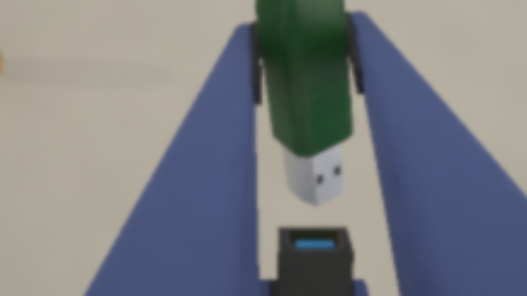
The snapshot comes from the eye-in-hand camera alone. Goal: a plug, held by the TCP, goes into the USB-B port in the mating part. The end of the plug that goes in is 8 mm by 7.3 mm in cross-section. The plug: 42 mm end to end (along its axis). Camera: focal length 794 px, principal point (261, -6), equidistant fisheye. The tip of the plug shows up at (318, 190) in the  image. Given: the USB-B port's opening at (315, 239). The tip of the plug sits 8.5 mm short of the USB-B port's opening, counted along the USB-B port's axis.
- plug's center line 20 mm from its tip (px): (308, 94)
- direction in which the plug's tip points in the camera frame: [0.12, 0.90, 0.43]
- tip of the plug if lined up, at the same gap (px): (317, 194)
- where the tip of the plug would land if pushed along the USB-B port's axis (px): (316, 235)
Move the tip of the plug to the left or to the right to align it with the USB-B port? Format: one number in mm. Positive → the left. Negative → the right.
0.2
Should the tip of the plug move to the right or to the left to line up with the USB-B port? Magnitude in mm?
left, 0.2 mm
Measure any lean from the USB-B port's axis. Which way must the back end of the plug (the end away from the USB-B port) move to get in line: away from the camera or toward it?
Away from the camera
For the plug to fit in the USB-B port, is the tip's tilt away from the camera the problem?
Yes
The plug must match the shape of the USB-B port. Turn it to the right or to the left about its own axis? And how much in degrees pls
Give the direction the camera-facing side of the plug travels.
left, 30°
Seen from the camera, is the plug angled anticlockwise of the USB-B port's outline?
Yes
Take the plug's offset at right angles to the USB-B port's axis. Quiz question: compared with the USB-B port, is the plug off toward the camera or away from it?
Away from it
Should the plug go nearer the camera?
Yes
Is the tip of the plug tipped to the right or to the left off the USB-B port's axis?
right
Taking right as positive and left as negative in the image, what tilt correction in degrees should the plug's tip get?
-6°
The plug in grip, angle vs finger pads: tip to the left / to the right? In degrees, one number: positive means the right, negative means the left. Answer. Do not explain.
0
